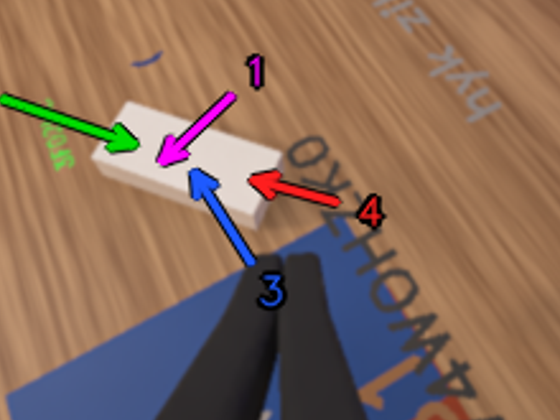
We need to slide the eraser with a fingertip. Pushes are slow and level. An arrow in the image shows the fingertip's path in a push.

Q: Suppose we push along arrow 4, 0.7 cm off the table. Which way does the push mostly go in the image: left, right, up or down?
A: left

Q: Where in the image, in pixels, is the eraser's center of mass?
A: (190, 163)

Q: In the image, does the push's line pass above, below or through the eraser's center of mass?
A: Through it

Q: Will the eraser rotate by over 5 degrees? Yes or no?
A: No
